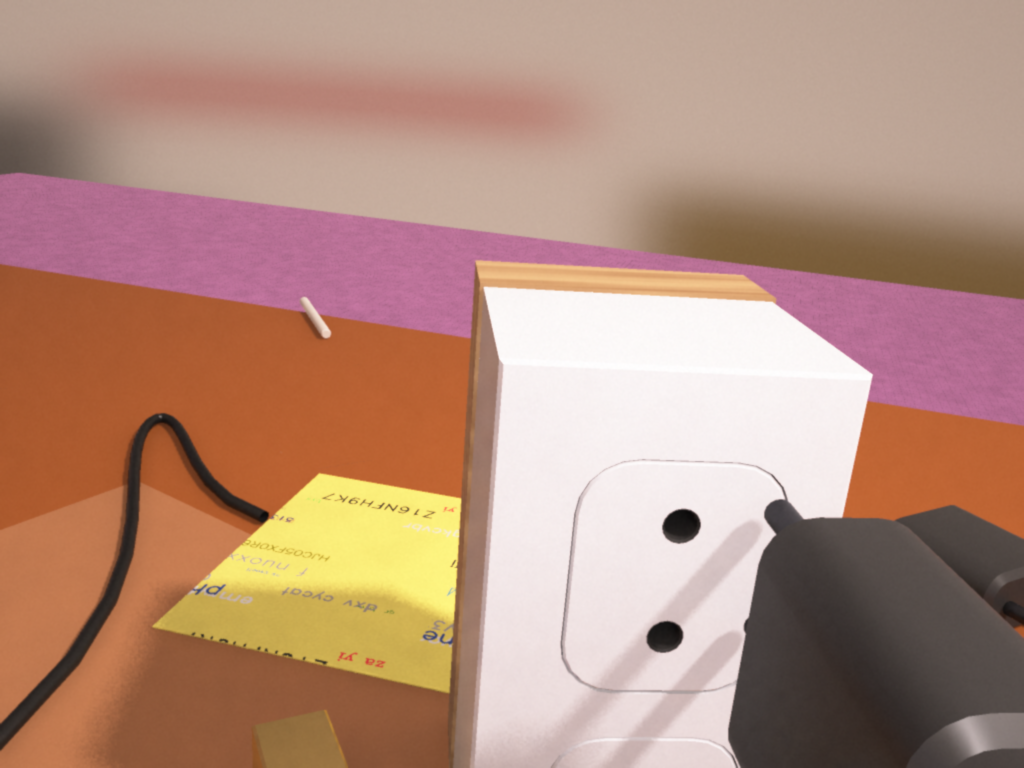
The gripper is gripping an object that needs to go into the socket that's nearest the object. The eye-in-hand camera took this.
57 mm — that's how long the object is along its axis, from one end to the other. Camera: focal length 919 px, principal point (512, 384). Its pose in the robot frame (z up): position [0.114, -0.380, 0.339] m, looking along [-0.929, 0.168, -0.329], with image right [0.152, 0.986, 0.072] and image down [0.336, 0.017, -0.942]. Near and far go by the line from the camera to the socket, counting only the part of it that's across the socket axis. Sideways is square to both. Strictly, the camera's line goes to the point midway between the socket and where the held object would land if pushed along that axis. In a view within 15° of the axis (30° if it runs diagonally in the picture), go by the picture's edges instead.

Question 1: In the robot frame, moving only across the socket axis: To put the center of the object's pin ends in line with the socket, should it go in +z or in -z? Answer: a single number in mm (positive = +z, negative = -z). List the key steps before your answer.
Move right ≈ -13.1 mm, along [0.06, 0.83, 0.55]
Move away from the camera ≈ -4.0 mm, along [0.04, 0.55, -0.84]
z: -13.1 × 0.55 + -4.0 × -0.84 = -3.8 mm
Final answer: -3.8
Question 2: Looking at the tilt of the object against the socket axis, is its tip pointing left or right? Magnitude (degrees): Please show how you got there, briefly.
Tip at (766, 568)
30 mm back along its center line: (858, 702)
If it were straight, that would be at (853, 702)
The difference has a component of 4.4 px right
At about 8.64 px/mm, that's 4.4 / 8.64 = 0.5 mm
Its tail end leans asin(0.5 / 30) = 1° that way, so its tip points left
Final answer: Left, 1°
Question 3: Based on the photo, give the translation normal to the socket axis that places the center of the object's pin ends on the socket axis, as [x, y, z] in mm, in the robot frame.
[-1.0, -13.2, -3.8]
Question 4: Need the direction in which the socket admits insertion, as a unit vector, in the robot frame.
[-1.00, 0.07, 0.00]
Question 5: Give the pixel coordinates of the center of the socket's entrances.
(673, 582)
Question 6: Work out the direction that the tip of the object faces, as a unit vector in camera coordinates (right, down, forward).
[-0.10, -0.34, 0.94]
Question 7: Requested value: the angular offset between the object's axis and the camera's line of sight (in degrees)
37°
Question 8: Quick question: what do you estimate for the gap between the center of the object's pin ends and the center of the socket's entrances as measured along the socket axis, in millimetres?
1.7 mm
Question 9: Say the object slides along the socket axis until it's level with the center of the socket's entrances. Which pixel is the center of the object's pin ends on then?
(762, 562)
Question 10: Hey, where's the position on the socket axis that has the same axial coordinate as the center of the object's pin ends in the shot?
(675, 589)
